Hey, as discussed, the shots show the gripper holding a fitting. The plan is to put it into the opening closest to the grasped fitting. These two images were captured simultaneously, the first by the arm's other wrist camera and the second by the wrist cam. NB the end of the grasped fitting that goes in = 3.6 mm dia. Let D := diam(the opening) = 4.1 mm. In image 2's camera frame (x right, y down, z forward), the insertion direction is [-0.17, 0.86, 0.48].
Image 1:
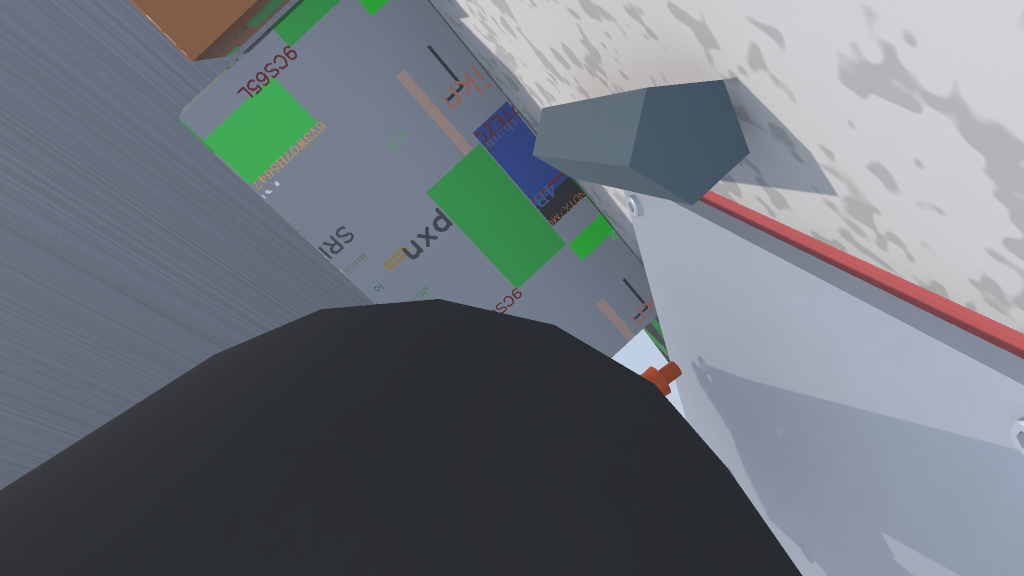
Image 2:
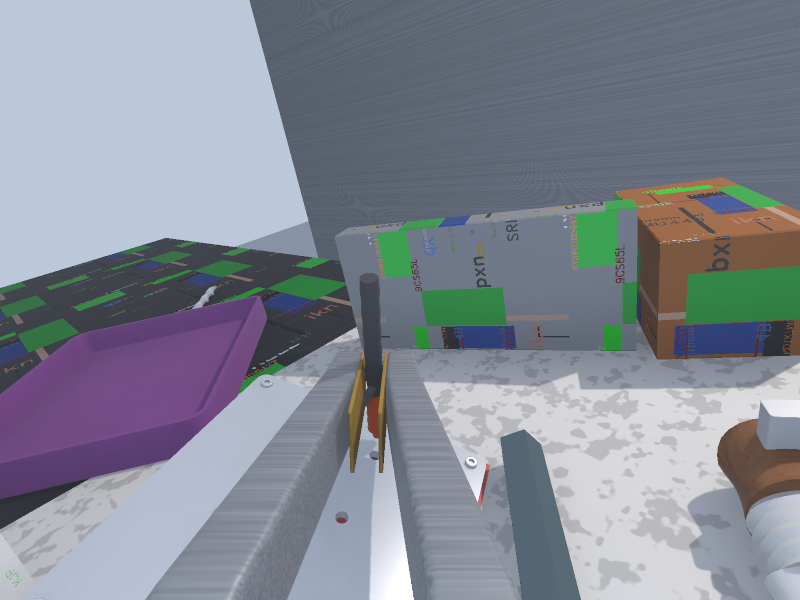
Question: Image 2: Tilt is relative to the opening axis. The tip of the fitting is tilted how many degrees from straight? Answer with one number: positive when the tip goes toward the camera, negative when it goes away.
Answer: -6°

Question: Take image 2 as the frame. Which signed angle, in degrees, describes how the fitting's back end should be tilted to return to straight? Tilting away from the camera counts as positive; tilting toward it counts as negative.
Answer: +6°

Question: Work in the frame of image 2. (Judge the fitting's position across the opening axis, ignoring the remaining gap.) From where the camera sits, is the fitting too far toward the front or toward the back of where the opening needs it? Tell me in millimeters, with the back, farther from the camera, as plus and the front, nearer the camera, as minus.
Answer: +6.5 mm

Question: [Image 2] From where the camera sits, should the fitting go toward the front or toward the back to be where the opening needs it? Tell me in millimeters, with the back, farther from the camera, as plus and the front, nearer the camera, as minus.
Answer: -6.5 mm
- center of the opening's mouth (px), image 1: (703, 365)
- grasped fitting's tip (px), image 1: (676, 367)
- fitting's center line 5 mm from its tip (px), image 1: (657, 381)
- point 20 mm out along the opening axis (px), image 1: (615, 407)
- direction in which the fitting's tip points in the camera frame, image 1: [0.81, -0.55, 0.21]
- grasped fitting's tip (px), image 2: (377, 434)
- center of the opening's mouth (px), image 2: (375, 455)
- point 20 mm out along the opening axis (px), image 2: (383, 413)
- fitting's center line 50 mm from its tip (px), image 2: (371, 325)
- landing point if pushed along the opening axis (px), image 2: (376, 441)
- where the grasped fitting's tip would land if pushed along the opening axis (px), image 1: (690, 361)

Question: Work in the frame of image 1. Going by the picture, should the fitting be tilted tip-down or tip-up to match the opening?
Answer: tip-down

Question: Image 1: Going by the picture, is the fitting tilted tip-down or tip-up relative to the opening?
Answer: tip-up
